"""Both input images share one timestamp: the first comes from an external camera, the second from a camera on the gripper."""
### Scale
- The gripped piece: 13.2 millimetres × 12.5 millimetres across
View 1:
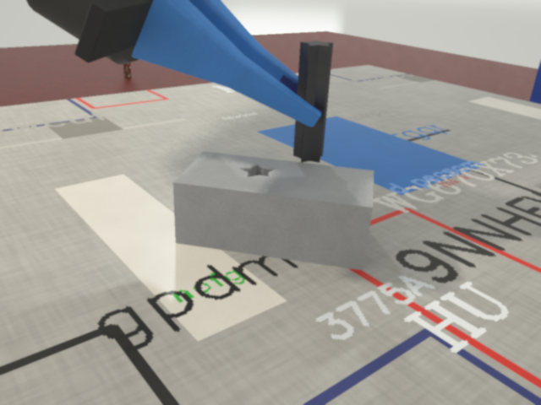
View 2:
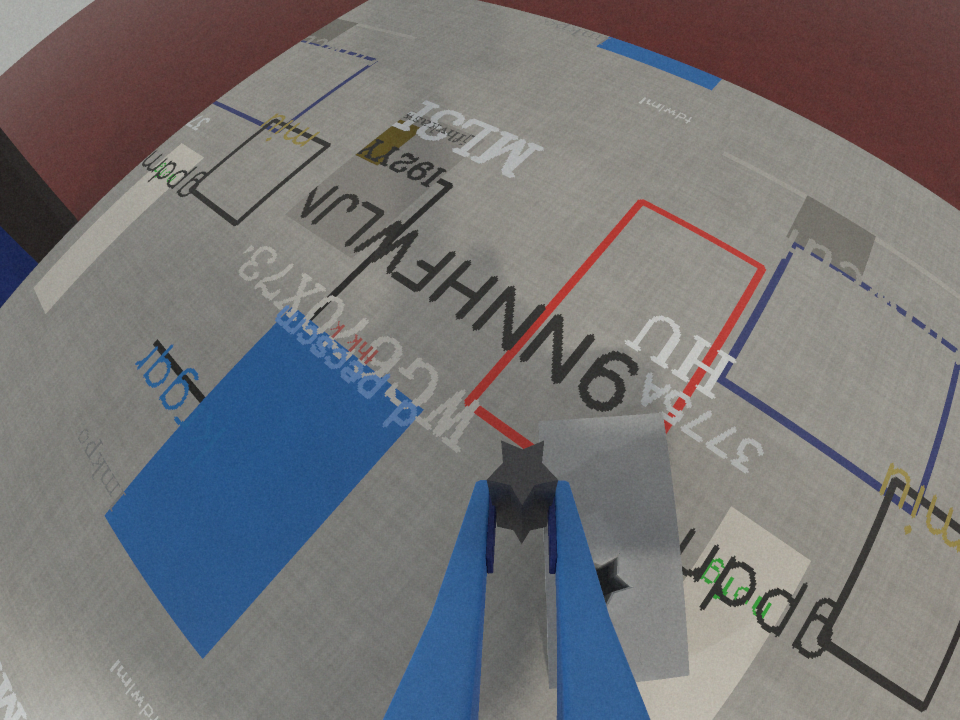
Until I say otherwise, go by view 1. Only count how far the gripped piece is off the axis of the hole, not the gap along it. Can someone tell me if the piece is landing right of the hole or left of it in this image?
It's landing right of it.
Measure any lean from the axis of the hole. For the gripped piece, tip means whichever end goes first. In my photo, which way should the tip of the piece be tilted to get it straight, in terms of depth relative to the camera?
Toward the camera
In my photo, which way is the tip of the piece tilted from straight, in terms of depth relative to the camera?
Away from the camera
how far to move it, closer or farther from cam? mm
closer, 17.7 mm
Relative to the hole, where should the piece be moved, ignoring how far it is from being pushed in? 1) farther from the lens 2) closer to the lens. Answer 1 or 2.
2
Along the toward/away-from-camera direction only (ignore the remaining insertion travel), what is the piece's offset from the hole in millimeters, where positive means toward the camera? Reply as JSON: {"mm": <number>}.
{"mm": -17.7}
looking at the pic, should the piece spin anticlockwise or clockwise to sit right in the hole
anticlockwise
